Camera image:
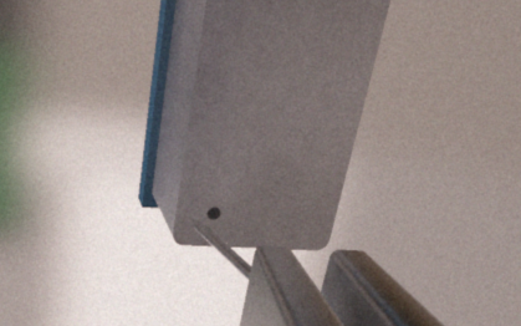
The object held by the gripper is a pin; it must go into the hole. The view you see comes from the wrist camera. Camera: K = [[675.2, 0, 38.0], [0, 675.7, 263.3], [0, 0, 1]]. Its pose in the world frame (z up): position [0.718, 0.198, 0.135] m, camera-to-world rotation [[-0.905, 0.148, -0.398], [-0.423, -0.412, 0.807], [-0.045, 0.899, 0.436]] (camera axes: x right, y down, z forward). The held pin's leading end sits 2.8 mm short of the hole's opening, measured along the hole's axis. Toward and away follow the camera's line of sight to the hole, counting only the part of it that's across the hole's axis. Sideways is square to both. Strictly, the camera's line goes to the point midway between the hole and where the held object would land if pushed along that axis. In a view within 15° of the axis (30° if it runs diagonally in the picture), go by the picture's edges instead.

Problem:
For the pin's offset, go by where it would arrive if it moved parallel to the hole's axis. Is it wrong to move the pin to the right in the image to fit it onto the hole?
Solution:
No
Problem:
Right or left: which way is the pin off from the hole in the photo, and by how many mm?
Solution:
Left, 5 mm
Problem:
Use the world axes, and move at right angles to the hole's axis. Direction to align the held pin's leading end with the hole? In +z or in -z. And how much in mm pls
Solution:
0 mm
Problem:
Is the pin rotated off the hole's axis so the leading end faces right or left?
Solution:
Left
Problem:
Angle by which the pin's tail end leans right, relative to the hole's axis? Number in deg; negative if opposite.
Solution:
8.9
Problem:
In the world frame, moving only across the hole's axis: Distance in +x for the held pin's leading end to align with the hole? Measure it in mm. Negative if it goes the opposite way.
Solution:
-5
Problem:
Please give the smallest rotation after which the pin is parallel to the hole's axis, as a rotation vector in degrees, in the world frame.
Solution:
[-1, 0, 11]
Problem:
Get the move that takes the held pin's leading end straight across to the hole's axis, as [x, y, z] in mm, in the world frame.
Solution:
[-4.8, -2.2, -0.5]
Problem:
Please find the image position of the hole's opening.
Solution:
[213, 213]
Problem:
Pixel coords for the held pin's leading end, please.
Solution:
[192, 219]
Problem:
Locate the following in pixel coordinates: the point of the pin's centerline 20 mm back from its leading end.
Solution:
[234, 258]
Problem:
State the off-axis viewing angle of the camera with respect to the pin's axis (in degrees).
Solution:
32.1 degrees
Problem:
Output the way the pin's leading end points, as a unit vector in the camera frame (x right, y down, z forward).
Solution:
[-0.19, -0.42, 0.89]
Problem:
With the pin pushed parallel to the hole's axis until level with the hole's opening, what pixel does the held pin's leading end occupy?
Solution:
[189, 214]
